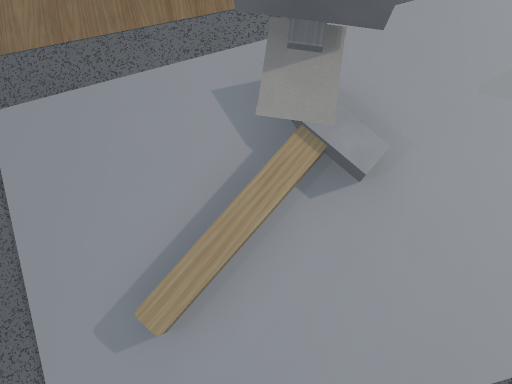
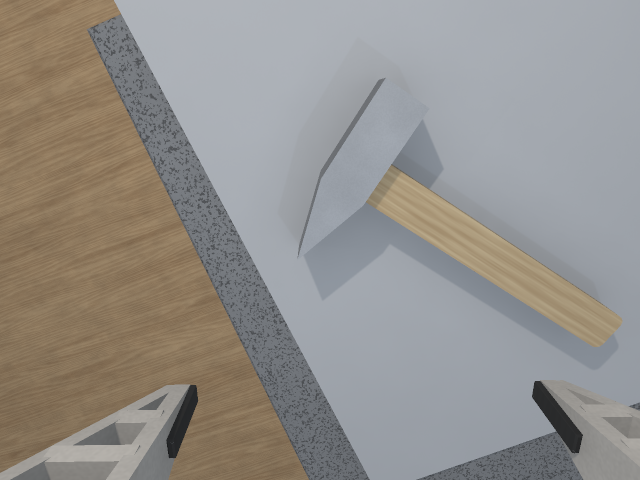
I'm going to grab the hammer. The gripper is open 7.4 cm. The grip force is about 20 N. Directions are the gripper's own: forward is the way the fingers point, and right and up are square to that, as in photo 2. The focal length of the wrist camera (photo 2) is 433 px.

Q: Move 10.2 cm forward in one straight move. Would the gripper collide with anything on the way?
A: No.
